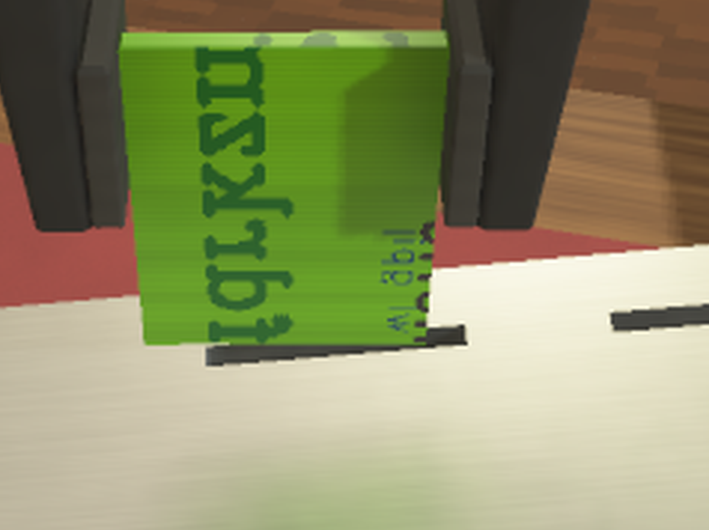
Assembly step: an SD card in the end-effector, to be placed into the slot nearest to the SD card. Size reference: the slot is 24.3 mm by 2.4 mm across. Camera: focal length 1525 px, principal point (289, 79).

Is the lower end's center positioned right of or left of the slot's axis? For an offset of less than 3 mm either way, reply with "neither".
Left
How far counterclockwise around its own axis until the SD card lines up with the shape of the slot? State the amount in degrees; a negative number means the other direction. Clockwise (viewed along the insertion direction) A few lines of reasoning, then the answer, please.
Across its lower end, its midline runs from (145, 337) to (424, 336)
Matched to the slot, that would run from (145, 335) to (424, 337)
So it's rolled about 1° counterclockwise
Final answer: -1
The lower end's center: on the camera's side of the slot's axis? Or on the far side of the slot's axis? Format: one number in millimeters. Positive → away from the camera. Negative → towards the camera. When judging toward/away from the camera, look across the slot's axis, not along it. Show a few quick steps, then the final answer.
Lower end at (284, 336), slot at (334, 345)
Gap along the axis ≈ 9.3 mm
Pushed straight in, it lands at (299, 404)
Its miss has a component of 50.5 px towards the camera
Scale that way ≈ 8.56 px/mm
Offset = 50.5 / 8.56 = 5.9 mm
Final answer: -5.9
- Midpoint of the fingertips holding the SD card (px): (284, 180)
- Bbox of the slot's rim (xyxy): [204, 324, 467, 367]
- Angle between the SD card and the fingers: 0 deg
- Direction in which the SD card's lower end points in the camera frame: [0.00, 0.78, 0.62]
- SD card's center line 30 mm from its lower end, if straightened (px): (227, 68)
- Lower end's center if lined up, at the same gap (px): (322, 277)
